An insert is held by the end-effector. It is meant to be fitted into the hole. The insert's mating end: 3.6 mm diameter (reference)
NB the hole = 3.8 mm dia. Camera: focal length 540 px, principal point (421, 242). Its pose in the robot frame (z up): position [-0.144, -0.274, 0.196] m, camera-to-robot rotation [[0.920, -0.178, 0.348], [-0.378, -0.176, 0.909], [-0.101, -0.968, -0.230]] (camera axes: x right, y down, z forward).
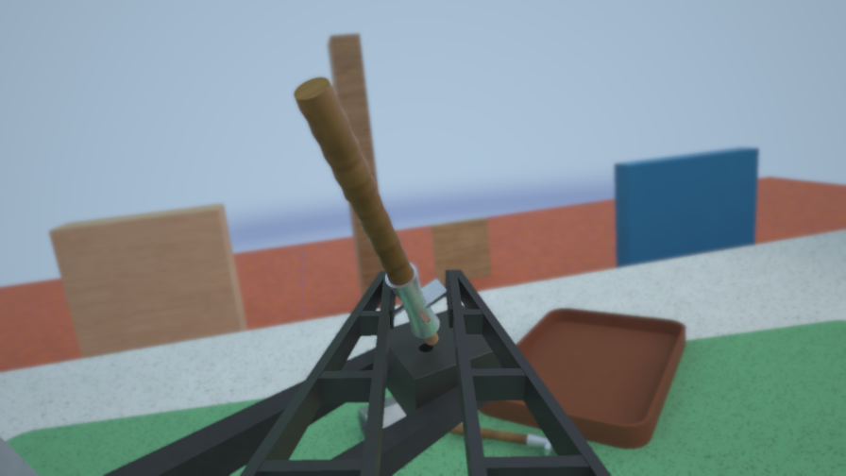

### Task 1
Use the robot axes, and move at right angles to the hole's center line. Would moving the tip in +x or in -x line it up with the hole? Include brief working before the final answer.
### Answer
Move right ≈ -1.6 mm, along [0.92, -0.39, -0.09]
Move away from the camera ≈ 0.1 mm, along [0.40, 0.89, 0.21]
x: -1.6 × 0.92 + 0.1 × 0.4 = -1.4 mm
So: -x
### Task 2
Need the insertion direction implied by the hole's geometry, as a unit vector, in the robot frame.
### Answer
[0.00, 0.23, -0.97]
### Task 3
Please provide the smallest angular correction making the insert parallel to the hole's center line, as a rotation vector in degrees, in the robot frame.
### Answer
[-14, 22, 5]
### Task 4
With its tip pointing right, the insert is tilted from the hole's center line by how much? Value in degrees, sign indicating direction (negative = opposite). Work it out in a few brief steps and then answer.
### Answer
Tip at (431, 339)
50 mm back along its center line: (367, 203)
If it were straight, that would be at (431, 151)
The difference has a component of 60.8 px left
At about 4.83 px/mm, that's 60.8 / 4.83 = 12.6 mm
Its rear end leans asin(12.6 / 50) = 15° that way, so its tip points right
So: 15
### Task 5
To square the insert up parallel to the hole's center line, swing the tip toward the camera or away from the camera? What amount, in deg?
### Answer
toward, 22°
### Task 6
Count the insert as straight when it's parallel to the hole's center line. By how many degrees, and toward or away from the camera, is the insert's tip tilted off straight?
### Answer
22 degrees, away from the camera.
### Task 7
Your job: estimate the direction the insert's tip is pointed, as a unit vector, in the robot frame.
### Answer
[0.37, 0.43, -0.82]
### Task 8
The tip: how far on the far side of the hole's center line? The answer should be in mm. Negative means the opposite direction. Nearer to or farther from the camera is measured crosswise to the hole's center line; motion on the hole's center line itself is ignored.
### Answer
-0.1
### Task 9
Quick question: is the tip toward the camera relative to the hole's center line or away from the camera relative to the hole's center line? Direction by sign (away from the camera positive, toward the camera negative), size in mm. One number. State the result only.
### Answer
-0.1
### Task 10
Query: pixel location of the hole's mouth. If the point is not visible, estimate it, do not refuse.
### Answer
(425, 347)
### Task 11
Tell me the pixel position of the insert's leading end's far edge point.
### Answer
(431, 333)
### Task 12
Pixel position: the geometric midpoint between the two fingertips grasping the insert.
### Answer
(420, 278)
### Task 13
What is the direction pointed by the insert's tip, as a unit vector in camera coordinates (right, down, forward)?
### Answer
[0.27, 0.65, 0.71]
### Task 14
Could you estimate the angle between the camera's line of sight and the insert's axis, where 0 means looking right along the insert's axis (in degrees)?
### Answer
35°
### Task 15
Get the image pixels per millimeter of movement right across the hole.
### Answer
3.8
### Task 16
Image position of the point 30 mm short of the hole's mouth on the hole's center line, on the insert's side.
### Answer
(424, 244)
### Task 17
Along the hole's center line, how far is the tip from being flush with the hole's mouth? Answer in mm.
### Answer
2.7 mm
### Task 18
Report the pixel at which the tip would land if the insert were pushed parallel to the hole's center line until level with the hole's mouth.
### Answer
(431, 347)
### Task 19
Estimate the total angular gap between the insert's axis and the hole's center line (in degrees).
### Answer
26°
